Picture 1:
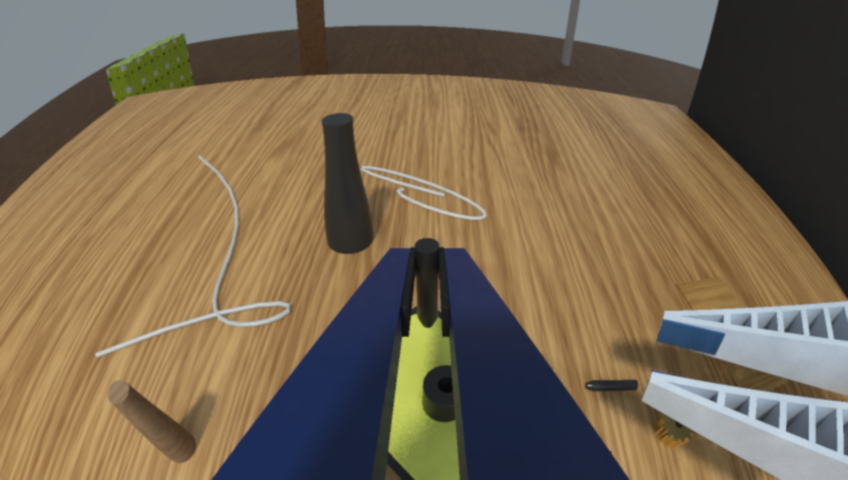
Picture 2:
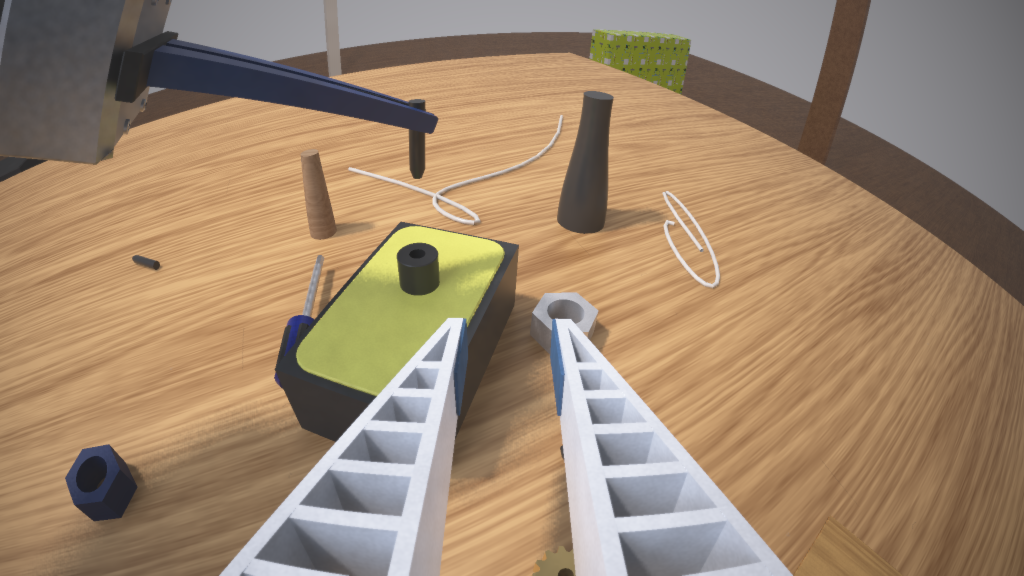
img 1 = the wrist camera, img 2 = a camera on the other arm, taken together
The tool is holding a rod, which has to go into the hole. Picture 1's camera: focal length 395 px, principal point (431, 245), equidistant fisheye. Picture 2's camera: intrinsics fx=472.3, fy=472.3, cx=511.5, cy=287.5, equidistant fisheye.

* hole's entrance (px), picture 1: (446, 384)
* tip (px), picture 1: (427, 323)
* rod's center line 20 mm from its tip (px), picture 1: (427, 281)
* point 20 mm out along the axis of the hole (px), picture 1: (450, 358)
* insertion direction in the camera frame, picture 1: [-0.04, 0.74, 0.67]
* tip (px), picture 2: (417, 177)
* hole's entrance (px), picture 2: (417, 253)
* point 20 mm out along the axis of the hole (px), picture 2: (414, 216)
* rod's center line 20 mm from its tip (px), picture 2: (416, 133)
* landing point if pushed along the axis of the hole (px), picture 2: (421, 241)
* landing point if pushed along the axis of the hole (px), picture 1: (425, 372)
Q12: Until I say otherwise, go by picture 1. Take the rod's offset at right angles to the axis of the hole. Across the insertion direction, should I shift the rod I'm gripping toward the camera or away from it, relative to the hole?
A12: I should shift it toward the camera.
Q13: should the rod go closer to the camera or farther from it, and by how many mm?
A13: closer to the camera, 4.9 mm
